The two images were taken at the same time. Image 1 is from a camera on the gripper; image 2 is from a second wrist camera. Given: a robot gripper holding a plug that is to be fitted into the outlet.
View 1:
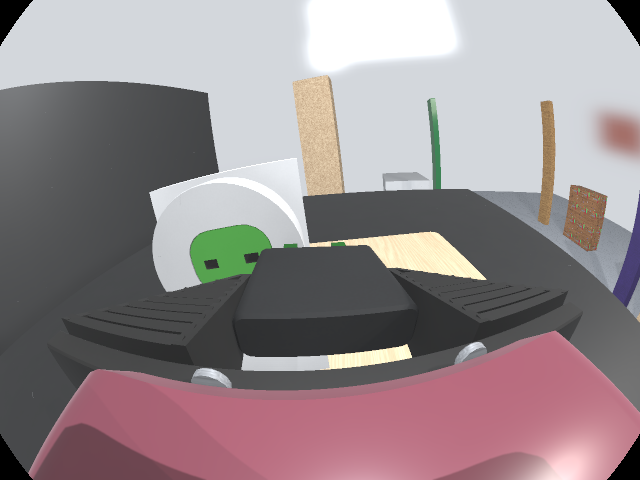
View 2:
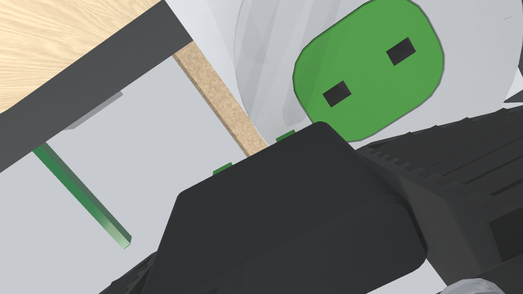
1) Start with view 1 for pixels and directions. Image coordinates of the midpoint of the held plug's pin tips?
[314, 246]
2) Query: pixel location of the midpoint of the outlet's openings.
[231, 261]
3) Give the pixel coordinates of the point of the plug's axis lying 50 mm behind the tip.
[324, 307]
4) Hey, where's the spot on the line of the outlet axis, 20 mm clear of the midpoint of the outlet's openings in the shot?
[221, 281]
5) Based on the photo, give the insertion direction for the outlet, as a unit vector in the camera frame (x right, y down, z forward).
[-0.12, -0.35, 0.93]
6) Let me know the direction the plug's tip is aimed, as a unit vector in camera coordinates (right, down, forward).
[-0.08, -0.31, 0.95]
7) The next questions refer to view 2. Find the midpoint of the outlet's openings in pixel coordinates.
[368, 73]
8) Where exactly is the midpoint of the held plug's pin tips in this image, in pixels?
[256, 155]
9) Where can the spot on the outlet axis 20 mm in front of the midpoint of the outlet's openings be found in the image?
[392, 79]
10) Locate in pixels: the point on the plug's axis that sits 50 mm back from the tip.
[270, 246]
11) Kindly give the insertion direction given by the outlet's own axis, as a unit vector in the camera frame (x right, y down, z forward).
[-0.01, -0.29, 0.96]
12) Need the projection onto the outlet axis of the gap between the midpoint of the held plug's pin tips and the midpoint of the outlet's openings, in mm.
2.1 mm
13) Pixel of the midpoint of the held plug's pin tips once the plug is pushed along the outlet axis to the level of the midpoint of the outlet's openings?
[256, 153]
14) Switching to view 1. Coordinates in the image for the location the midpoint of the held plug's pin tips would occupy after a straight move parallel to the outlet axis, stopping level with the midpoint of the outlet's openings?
[313, 245]
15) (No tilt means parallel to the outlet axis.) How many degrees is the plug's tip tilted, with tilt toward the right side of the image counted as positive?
3°
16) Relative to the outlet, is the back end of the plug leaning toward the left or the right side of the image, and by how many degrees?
Toward the left side, 3 degrees
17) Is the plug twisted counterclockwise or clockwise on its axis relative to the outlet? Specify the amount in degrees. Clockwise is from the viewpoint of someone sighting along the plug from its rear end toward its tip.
Clockwise, 7°
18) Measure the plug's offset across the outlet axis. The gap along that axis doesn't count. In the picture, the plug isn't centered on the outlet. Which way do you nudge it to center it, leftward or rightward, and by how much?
Leftward, 38.9 mm
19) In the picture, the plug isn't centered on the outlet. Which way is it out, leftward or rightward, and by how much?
Rightward, 38.9 mm
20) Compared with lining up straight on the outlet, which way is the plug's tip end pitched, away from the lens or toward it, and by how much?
Away from the lens, 2°
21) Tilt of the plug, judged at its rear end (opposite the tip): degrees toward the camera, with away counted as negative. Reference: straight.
2°
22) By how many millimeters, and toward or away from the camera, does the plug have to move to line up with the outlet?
16.0 mm away from the camera.
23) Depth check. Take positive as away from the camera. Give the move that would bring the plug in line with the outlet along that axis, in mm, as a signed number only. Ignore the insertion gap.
+16.0
